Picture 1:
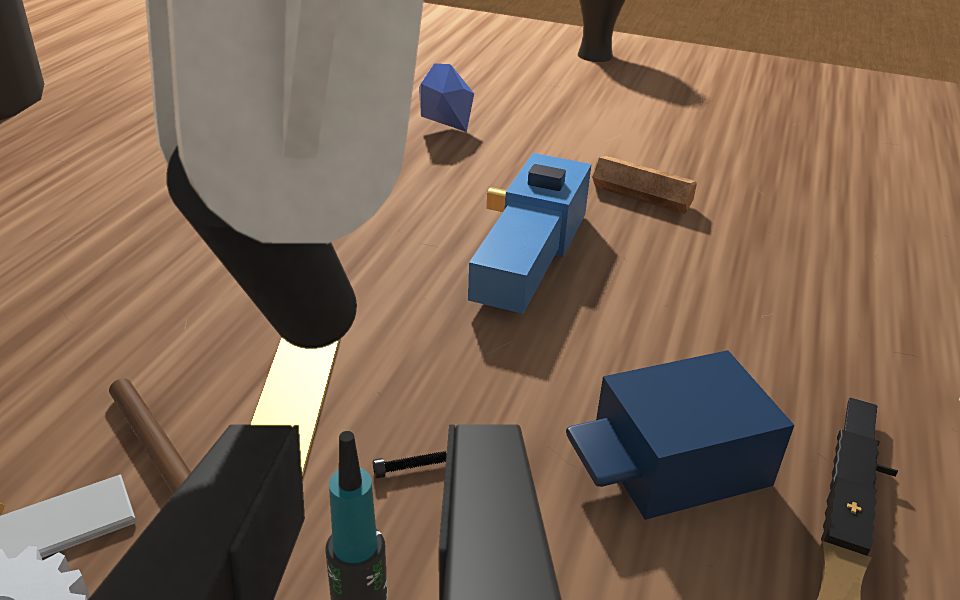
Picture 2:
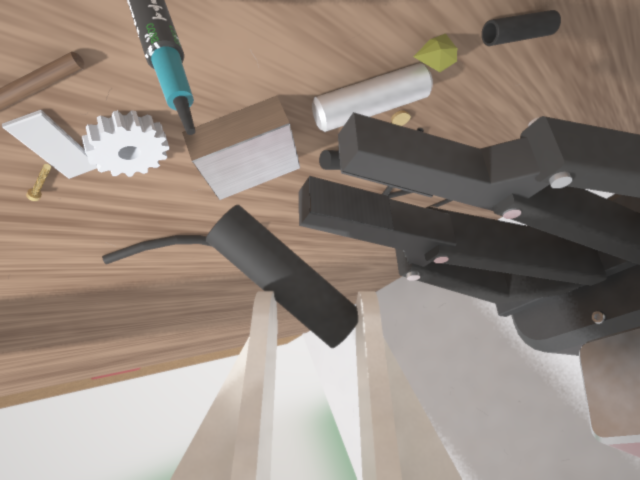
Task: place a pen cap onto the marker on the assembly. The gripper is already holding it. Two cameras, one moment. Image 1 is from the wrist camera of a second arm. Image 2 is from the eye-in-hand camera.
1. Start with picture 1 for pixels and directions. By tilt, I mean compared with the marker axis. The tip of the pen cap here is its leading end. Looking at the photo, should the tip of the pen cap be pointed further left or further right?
It should be pointed further left.

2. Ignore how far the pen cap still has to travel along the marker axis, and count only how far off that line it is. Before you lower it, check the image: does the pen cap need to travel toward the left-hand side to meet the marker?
No

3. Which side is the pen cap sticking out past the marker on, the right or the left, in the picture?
left

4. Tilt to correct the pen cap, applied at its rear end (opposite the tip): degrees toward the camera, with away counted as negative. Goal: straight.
-33.0°

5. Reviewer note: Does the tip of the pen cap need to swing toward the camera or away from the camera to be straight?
The tip needs to swing 33.0° toward the camera.
